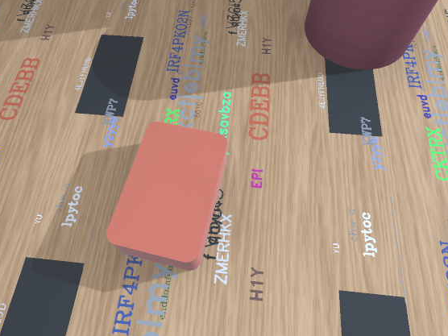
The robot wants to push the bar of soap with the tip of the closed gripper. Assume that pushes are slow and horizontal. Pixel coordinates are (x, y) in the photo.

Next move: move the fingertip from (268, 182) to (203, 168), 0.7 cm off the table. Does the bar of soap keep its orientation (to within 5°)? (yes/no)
no
